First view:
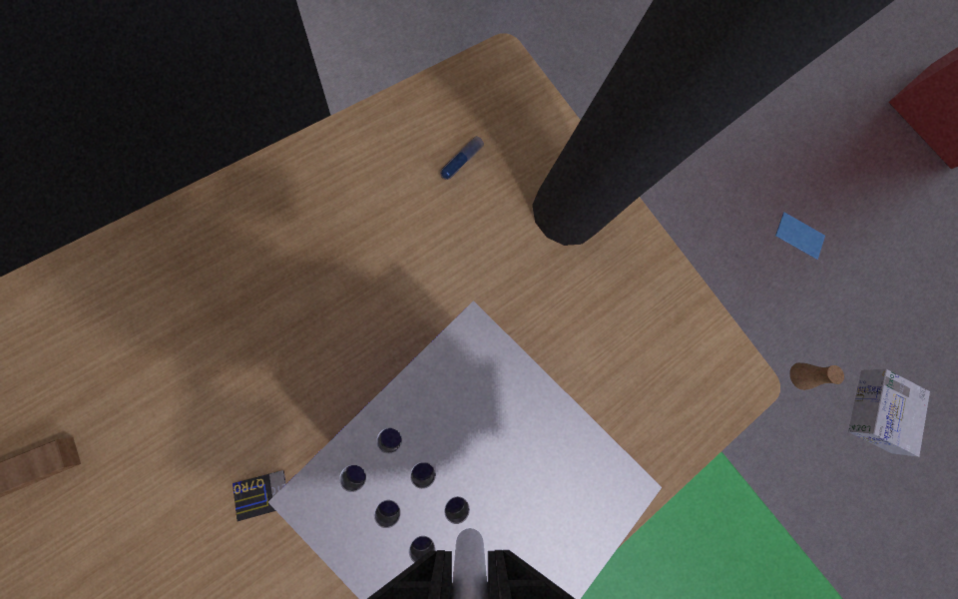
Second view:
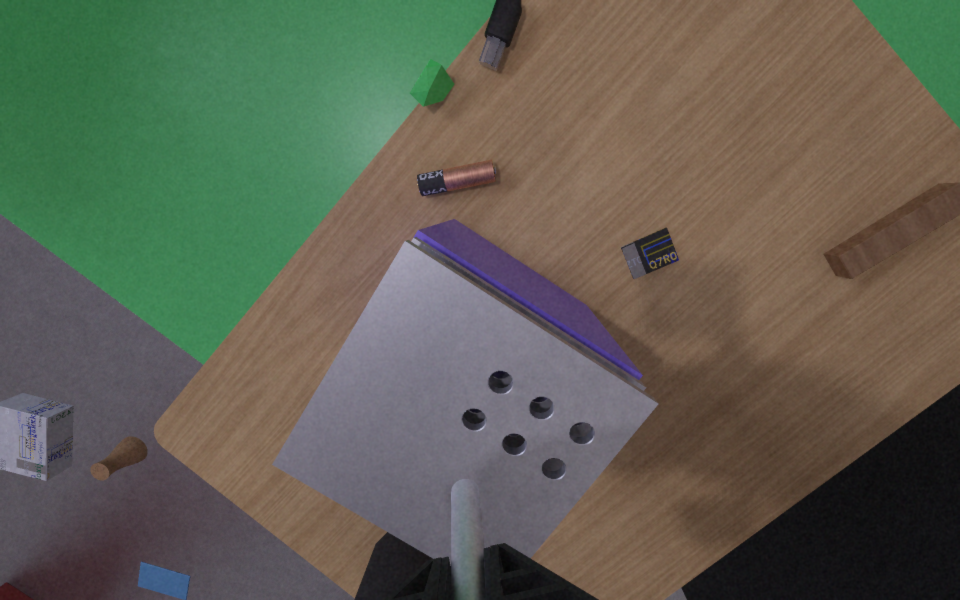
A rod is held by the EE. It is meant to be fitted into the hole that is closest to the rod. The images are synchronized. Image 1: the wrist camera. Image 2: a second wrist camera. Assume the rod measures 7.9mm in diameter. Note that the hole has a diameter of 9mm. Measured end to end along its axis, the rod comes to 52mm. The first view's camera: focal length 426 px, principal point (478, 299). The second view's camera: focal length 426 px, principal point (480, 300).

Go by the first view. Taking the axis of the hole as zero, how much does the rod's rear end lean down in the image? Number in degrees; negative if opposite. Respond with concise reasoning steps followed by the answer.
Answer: Tip at (469, 542)
30 mm back along its center line: (469, 591)
If it were straight, that would be at (486, 588)
The difference has a component of 1.7 px down in the image
At about 5.16 px/mm, that's 1.7 / 5.16 = 0.3 mm
Its rear end leans asin(0.3 / 30) = 1° that way, so its tip points up in the image
Answer: 1
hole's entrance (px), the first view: (457, 510)
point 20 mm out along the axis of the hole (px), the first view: (462, 526)
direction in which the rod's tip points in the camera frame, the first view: [-0.02, 0.21, 0.98]
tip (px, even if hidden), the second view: (465, 490)
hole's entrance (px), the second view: (473, 420)
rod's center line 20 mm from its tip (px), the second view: (467, 541)
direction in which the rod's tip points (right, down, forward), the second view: [-0.06, -0.19, 0.98]
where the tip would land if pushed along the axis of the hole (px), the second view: (474, 422)
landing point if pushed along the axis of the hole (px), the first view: (456, 507)
